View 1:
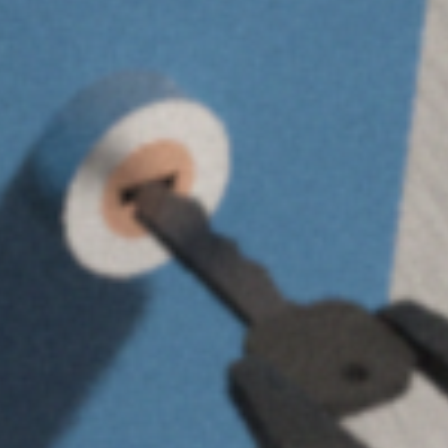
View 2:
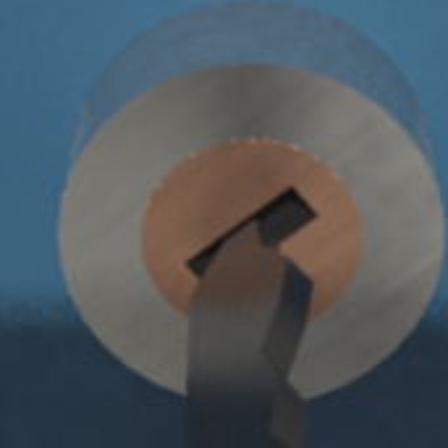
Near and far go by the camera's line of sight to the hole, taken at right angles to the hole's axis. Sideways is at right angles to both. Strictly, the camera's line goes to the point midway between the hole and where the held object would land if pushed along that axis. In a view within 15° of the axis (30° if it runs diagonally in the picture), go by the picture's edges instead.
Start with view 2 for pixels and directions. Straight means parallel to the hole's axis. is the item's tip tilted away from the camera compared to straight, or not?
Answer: no
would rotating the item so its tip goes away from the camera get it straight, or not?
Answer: yes
